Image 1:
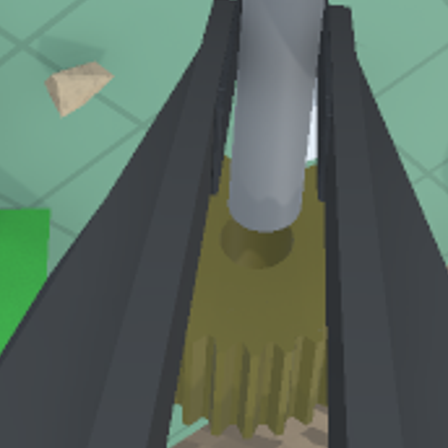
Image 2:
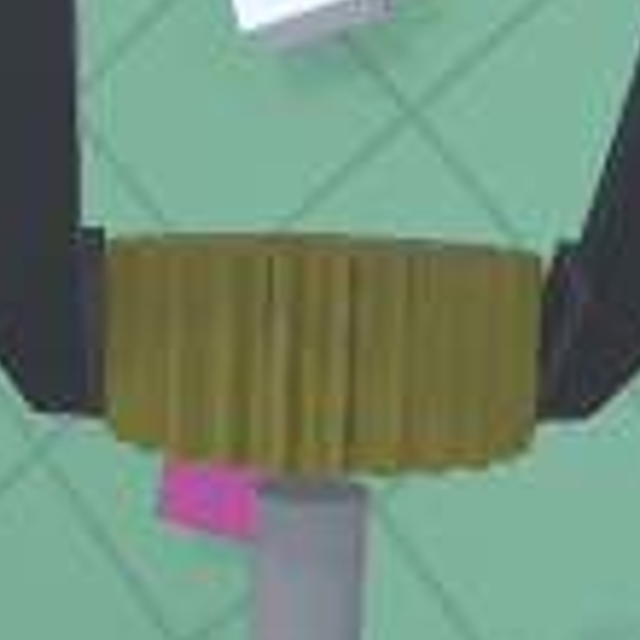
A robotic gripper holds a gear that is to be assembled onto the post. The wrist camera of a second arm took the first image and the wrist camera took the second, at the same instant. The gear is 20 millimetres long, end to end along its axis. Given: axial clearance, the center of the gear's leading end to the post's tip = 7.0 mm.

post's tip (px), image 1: [264, 203]
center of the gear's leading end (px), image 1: [257, 238]
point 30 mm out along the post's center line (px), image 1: [253, 322]
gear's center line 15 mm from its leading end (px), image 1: [251, 298]
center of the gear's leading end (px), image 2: [319, 428]
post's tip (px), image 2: [310, 488]
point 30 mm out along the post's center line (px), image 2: [318, 210]
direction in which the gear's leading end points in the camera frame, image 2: [0.00, 0.95, 0.31]
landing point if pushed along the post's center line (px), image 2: [316, 492]
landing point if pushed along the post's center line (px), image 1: [259, 208]

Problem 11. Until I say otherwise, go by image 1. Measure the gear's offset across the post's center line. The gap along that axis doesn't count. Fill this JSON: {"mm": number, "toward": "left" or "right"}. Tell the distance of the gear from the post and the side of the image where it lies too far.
{"mm": 1, "toward": "left"}

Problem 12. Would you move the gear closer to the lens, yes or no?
No

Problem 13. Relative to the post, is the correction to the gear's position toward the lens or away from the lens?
Away from the lens

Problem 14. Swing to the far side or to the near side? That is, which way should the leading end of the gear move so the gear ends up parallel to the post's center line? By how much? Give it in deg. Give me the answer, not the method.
0°

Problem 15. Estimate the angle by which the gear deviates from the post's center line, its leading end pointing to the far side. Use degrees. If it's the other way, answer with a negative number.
0
